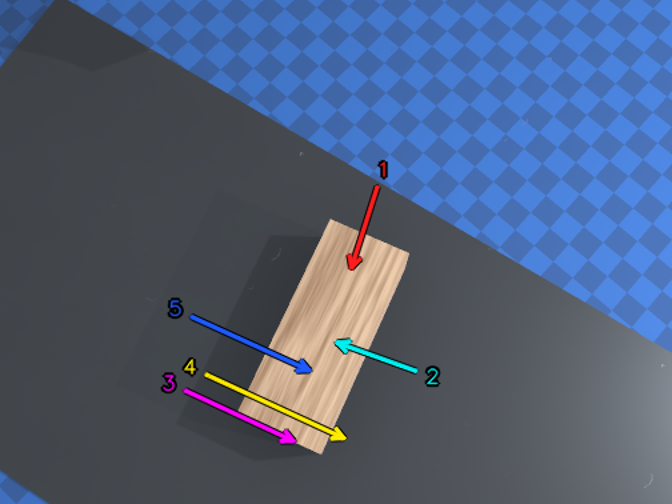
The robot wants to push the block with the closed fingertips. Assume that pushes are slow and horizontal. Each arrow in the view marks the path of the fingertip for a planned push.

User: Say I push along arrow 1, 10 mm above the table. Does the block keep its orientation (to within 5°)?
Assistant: Yes.
